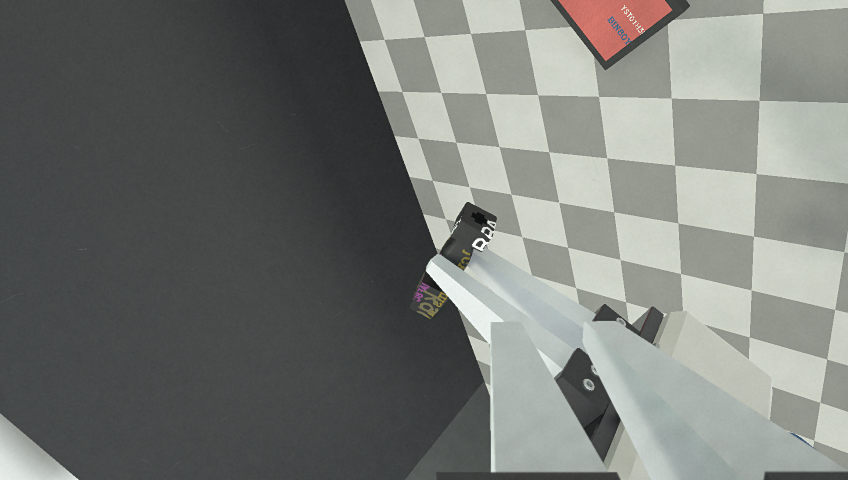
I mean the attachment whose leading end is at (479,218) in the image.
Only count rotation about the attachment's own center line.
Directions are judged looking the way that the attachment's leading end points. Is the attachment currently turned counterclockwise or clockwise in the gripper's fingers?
Clockwise
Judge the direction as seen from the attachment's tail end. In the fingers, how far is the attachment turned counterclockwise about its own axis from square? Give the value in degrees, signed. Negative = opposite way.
-20.3
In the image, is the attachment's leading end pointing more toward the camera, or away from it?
Toward
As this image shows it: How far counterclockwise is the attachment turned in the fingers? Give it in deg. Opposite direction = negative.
20.3
